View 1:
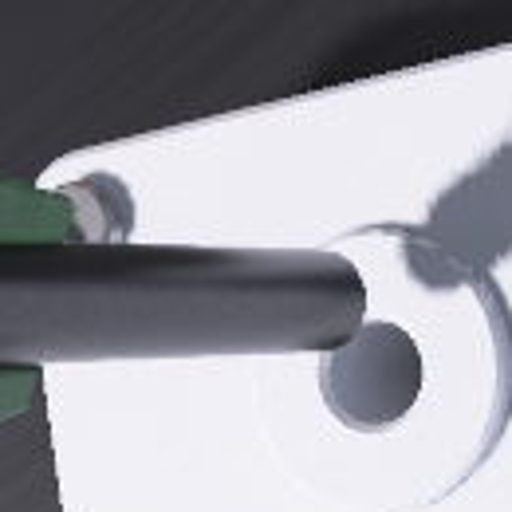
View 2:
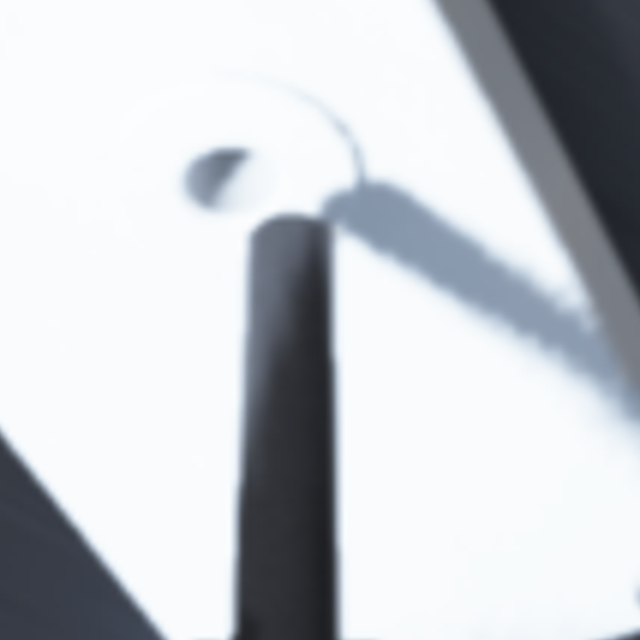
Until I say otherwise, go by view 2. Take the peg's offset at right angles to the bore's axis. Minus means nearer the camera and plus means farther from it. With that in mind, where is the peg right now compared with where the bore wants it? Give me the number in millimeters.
-1.0 mm
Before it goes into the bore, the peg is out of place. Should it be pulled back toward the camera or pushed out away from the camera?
Pushed out
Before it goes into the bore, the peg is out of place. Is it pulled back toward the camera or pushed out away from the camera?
Pulled back
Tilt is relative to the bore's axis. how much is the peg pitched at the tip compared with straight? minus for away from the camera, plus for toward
+4°
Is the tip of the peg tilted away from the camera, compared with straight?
No
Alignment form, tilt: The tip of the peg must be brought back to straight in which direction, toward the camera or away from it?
The tip must be brought back 4° away from the camera.
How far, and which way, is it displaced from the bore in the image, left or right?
4.3 mm right
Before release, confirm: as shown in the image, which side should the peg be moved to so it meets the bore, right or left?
Left
